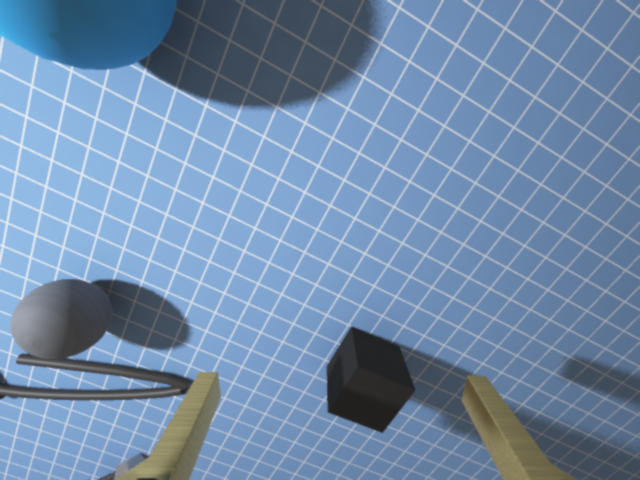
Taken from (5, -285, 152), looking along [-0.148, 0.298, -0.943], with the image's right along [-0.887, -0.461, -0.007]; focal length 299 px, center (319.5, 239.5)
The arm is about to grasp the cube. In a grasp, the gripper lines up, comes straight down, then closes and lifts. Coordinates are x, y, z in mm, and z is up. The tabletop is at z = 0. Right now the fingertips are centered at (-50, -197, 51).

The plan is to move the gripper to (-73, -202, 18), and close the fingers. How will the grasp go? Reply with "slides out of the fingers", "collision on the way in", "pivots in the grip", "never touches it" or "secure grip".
slides out of the fingers

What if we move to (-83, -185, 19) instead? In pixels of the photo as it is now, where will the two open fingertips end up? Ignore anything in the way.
(285, 378) and (474, 380)

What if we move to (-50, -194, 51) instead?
(216, 390) and (459, 394)

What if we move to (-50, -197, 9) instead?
(243, 326) and (430, 329)

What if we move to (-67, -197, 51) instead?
(254, 398) and (494, 402)

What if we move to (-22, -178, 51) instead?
(143, 392) and (385, 395)

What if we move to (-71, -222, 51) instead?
(287, 363) and (540, 367)

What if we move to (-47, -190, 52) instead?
(206, 396) and (450, 400)
